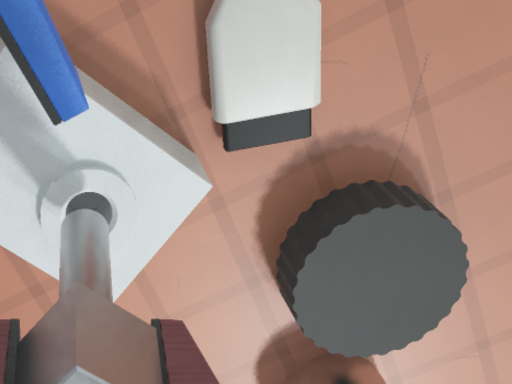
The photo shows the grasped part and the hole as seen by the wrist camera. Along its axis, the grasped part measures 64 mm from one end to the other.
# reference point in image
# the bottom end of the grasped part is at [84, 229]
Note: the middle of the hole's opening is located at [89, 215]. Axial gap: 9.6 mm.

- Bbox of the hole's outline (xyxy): [65, 193, 112, 237]
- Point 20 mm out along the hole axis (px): [94, 251]
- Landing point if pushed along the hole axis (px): [82, 213]
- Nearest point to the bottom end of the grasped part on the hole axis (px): [91, 232]
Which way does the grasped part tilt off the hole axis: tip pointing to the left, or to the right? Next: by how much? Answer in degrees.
4 deg right
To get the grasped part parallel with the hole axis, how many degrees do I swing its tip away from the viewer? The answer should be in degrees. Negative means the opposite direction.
7
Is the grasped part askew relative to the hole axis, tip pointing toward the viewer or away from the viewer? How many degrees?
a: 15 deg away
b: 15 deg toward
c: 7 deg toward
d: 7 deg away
c
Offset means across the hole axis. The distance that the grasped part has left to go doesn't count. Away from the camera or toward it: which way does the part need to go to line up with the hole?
away
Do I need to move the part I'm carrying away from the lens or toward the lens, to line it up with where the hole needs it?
I need to move it away from the lens.
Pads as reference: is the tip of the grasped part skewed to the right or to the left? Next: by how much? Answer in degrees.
0 deg
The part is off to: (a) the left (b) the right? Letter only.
a
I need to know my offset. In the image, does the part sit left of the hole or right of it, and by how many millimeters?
Left of it, 1.7 mm
